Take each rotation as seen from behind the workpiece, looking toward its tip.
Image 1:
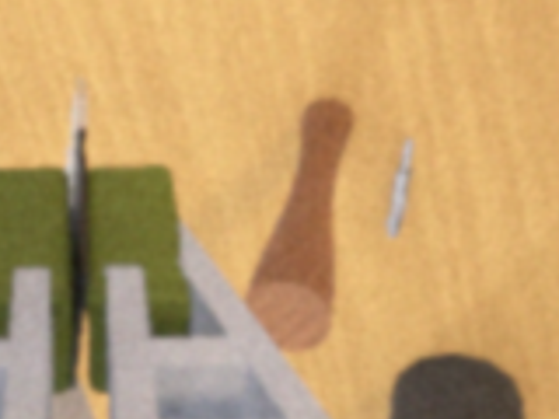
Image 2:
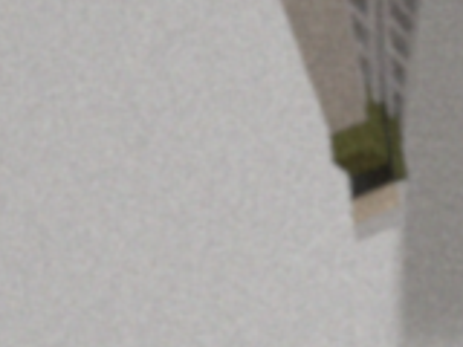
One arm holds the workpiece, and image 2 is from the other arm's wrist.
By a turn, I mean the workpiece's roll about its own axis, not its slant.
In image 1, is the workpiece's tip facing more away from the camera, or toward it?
away
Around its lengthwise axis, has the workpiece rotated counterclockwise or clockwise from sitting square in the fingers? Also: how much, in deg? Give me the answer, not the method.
6 degrees clockwise
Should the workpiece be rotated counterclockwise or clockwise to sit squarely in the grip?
counterclockwise
